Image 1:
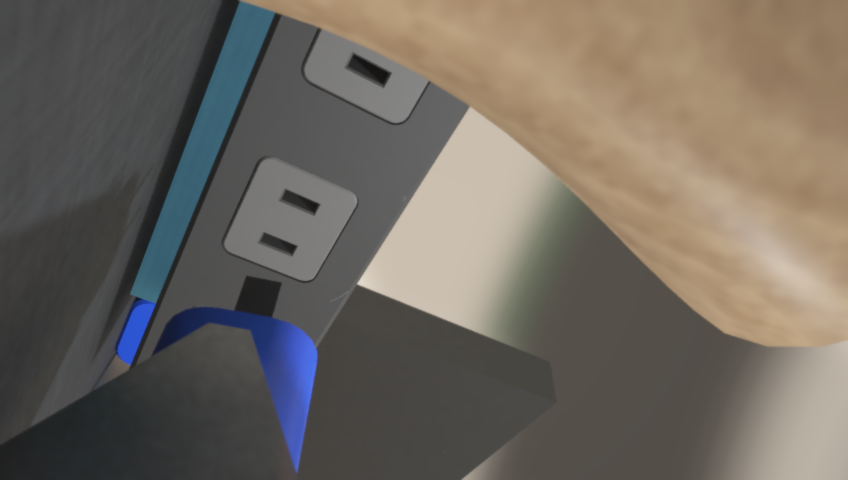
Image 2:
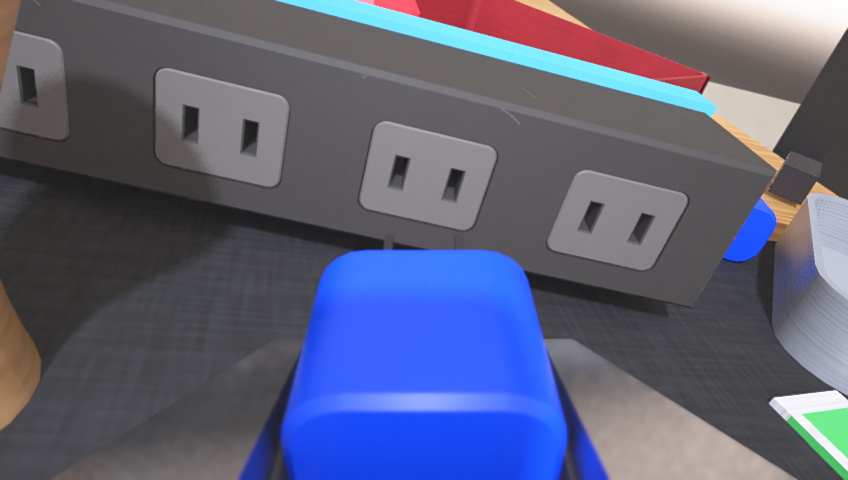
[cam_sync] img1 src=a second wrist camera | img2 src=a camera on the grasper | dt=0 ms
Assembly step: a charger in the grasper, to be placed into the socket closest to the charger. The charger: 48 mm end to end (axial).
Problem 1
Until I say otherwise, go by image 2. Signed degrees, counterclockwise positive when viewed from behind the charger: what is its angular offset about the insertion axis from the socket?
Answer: +14

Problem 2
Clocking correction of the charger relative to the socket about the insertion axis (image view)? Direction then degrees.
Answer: CW 14 deg

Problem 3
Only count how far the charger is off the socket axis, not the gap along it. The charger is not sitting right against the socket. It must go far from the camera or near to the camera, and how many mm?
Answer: Near to the camera, by 0.9 mm.

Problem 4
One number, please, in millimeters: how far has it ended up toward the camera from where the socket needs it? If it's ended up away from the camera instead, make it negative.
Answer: -0.9 mm
